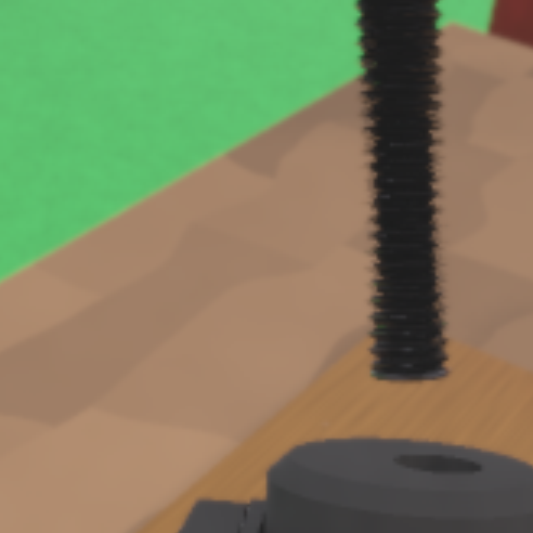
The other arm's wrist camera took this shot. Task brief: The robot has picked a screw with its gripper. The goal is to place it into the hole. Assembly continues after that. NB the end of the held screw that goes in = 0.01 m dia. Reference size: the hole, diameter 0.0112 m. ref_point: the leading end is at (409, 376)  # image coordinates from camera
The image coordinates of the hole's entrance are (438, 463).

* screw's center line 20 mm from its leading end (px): (404, 199)
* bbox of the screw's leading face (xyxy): [370, 370, 449, 382]
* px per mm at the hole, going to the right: 8.1
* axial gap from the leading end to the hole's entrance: 10.4 mm
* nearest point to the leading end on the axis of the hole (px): (445, 378)
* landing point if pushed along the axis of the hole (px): (403, 461)
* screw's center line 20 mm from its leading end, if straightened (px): (423, 200)

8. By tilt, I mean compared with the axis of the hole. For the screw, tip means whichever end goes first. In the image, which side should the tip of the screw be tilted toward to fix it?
Left

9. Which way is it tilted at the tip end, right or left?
right

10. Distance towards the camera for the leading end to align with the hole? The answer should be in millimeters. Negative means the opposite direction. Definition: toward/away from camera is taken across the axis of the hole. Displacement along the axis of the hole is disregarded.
-0.8

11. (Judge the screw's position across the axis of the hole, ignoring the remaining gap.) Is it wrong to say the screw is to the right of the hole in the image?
Yes

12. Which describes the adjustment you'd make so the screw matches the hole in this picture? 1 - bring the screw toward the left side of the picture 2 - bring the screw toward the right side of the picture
2
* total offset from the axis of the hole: 4.3 mm
